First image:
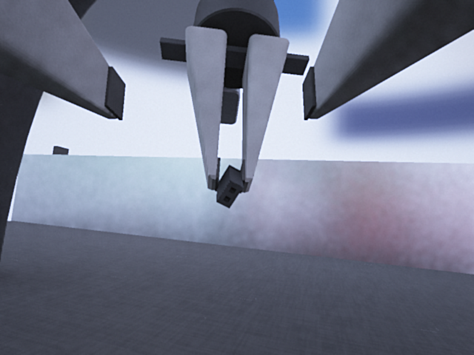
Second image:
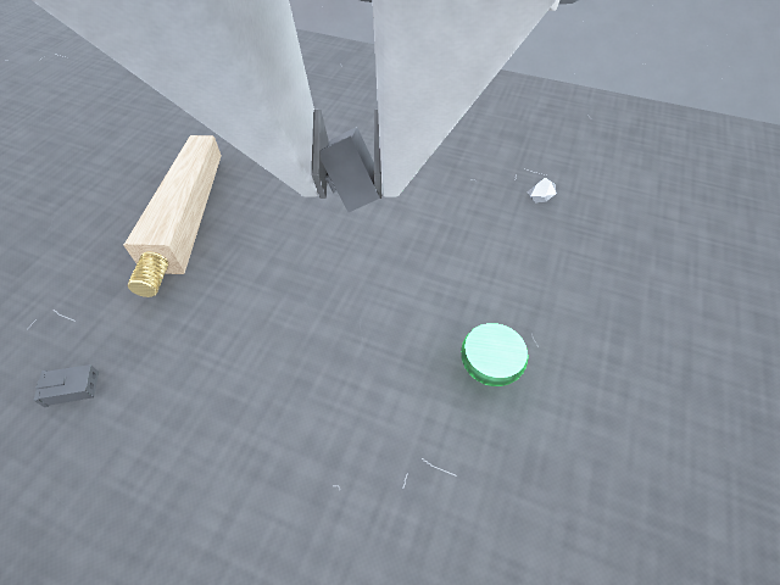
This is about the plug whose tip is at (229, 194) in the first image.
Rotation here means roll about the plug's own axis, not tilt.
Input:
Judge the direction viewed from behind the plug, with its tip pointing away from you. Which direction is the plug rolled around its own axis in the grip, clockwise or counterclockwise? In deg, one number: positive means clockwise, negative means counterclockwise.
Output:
-25
